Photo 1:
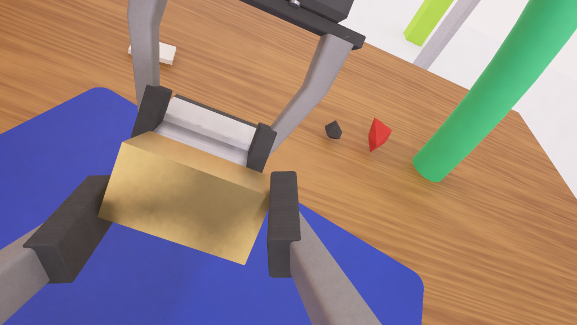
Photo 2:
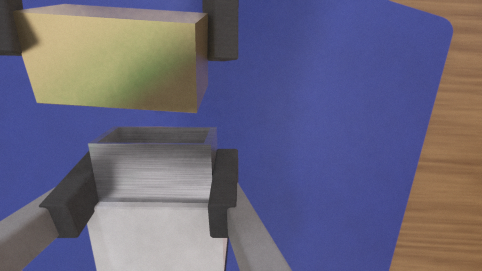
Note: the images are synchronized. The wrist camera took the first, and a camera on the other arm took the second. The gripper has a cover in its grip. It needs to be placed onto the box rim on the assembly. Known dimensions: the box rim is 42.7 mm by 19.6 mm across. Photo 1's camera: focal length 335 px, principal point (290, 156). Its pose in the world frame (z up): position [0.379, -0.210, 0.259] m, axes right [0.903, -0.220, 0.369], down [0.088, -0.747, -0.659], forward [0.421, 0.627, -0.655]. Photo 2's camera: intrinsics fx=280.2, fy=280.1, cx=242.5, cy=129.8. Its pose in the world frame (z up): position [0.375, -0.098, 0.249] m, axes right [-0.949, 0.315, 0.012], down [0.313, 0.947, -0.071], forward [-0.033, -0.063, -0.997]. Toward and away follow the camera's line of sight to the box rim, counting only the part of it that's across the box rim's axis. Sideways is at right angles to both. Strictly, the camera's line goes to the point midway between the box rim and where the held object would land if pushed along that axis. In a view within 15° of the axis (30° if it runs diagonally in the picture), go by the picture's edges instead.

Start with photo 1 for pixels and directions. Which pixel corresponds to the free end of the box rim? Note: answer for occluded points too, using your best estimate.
(191, 172)

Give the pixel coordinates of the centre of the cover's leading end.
(201, 183)

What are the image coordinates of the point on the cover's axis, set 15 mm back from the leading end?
(193, 196)

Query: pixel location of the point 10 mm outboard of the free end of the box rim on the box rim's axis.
(186, 183)

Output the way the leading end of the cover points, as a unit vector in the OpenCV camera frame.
[-0.09, -0.20, 0.98]

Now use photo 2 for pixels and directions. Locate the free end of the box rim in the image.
(157, 134)

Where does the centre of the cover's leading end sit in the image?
(132, 93)

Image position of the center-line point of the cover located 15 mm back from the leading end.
(126, 49)

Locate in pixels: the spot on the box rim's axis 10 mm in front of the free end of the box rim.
(155, 109)

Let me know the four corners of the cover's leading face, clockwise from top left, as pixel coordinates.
(37, 103), (81, 77), (208, 85), (197, 113)

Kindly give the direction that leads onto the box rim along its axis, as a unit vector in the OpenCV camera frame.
[0.00, 0.95, 0.32]

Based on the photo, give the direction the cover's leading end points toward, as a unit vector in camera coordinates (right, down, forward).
[-0.06, 0.88, 0.48]

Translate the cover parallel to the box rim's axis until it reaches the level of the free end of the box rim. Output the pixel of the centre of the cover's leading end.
(138, 139)

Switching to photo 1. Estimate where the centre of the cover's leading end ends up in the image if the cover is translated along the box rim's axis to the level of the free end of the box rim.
(207, 166)

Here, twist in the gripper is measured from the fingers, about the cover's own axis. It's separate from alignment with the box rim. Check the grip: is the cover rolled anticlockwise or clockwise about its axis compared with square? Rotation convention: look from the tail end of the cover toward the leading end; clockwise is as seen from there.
clockwise

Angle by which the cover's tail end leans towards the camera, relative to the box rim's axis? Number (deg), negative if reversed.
10

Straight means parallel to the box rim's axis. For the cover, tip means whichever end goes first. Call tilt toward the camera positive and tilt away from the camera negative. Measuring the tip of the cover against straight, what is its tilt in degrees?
-10°

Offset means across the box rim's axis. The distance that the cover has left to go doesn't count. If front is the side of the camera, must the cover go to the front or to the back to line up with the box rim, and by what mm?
To the back, 5.7 mm.

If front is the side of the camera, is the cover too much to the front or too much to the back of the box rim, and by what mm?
Too much to the front, 5.7 mm.

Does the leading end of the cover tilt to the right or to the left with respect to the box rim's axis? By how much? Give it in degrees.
right, 4°

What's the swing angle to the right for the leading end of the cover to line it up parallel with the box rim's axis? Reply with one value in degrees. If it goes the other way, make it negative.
-4
